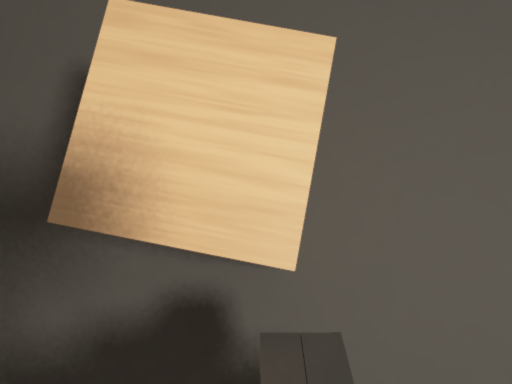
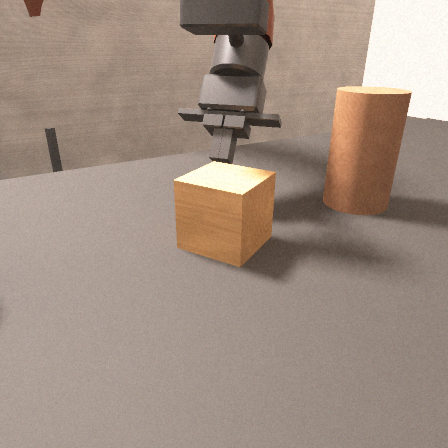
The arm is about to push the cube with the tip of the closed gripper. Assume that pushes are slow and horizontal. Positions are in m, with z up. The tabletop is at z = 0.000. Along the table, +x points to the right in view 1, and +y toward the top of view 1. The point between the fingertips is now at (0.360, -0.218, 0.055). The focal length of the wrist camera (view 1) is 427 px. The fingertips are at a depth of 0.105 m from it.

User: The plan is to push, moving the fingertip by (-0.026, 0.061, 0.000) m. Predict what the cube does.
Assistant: It slides, and turns counterclockwise by about 10° (seen from above).

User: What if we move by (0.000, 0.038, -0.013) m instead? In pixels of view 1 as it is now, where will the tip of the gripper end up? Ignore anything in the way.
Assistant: (292, 212)
